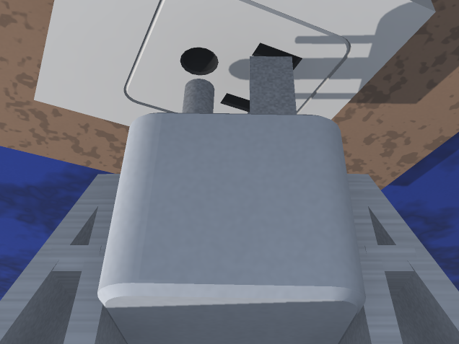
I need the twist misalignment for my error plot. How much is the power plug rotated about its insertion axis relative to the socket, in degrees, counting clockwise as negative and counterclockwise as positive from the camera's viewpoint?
25°

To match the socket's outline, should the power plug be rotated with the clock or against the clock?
with

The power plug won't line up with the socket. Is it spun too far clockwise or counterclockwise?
It's spun 25° too far counterclockwise.

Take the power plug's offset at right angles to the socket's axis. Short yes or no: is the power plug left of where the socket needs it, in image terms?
No

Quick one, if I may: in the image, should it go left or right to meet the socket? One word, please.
left

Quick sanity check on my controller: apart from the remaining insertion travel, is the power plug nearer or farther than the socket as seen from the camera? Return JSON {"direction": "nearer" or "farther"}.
{"direction": "nearer"}
